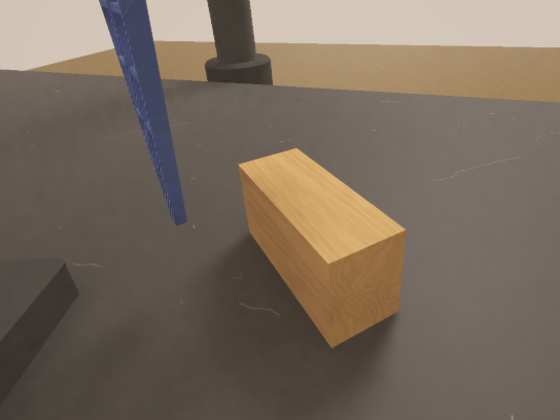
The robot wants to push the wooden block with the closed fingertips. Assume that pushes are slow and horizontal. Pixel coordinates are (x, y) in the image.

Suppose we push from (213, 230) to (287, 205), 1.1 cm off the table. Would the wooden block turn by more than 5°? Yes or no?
Yes

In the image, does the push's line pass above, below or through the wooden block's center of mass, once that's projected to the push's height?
Above it

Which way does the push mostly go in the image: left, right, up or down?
right
